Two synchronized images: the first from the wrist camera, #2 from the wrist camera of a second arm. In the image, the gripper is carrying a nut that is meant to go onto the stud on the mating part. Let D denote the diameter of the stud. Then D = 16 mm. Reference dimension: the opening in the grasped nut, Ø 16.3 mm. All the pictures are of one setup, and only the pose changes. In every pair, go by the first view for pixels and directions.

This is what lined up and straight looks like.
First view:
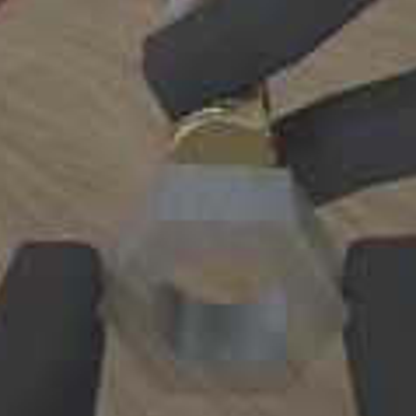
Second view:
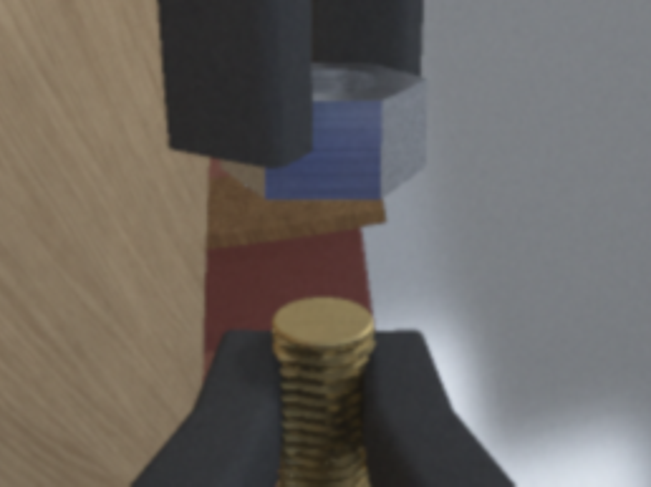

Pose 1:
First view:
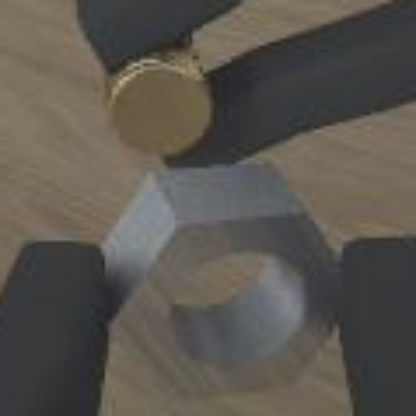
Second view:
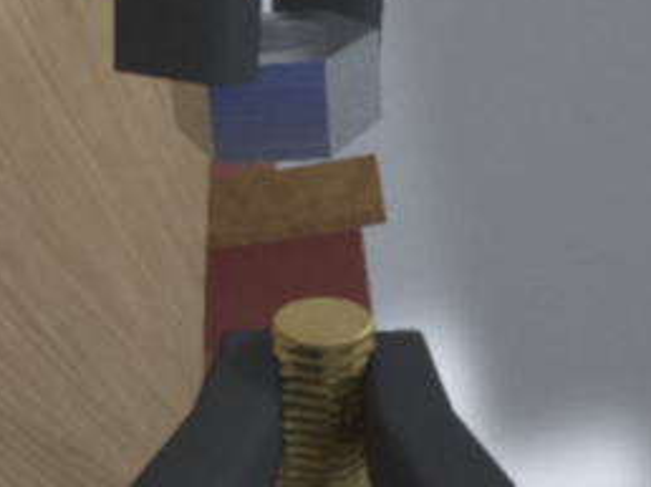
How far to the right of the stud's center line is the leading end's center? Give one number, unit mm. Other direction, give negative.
+2.0

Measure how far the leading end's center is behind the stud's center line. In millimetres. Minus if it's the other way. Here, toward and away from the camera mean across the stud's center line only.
+6.1

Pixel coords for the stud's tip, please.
[160, 112]

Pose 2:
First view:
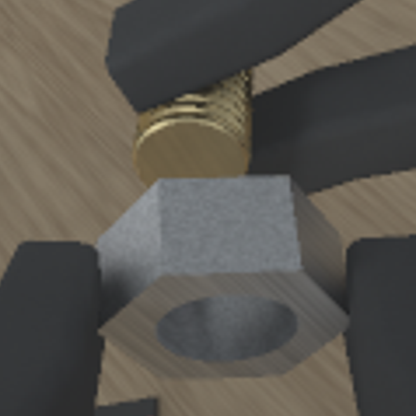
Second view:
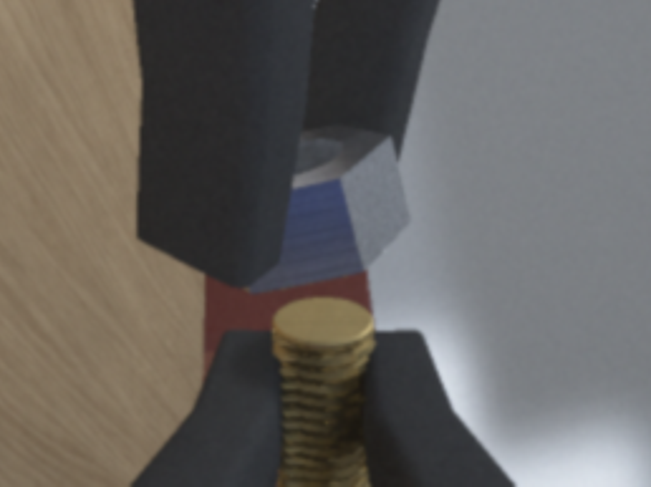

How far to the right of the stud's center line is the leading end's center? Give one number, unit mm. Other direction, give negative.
+4.5

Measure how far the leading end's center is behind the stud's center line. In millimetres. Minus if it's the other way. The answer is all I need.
-0.5

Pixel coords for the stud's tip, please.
[190, 163]

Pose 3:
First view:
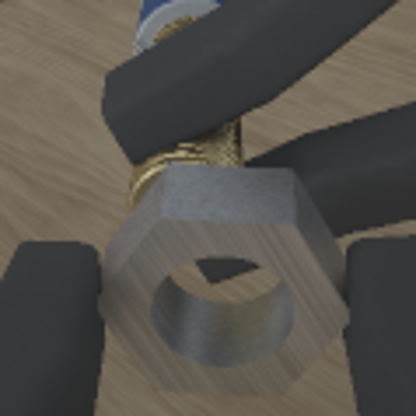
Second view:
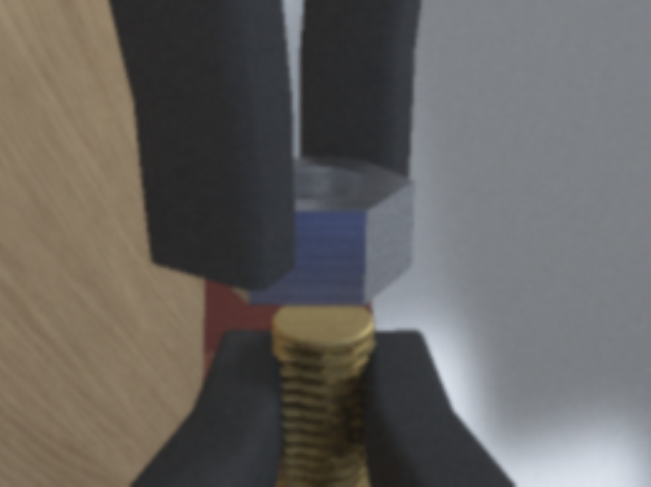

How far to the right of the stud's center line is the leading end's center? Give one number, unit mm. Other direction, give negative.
+5.2

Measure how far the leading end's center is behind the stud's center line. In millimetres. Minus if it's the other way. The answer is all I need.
-0.3

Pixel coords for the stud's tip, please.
[186, 210]

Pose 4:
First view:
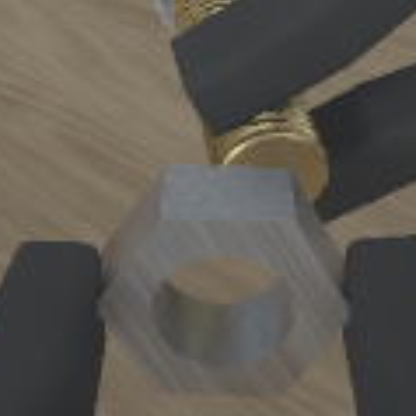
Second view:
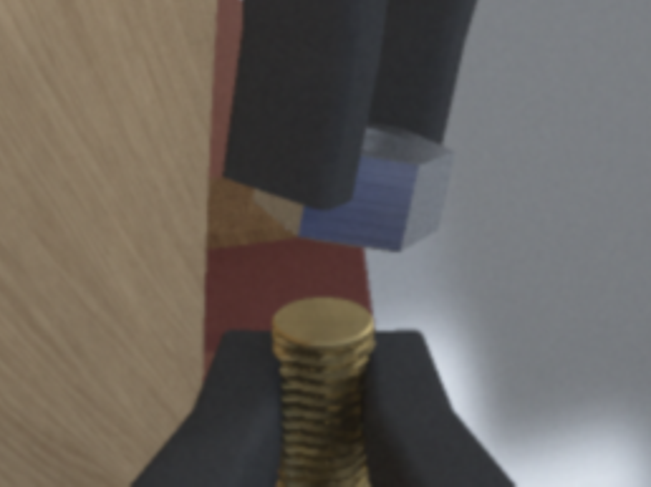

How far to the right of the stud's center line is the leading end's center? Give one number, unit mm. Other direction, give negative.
-8.9

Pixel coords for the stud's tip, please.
[274, 179]
